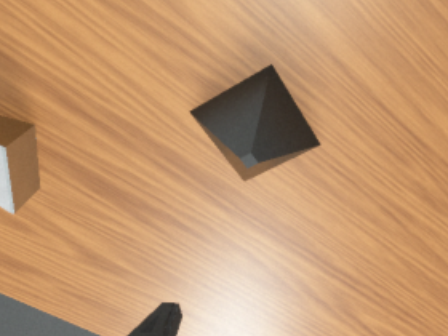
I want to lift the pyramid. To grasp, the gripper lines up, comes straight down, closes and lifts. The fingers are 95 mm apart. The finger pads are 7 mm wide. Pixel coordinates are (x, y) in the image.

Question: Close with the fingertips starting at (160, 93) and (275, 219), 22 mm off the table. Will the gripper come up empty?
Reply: Yes
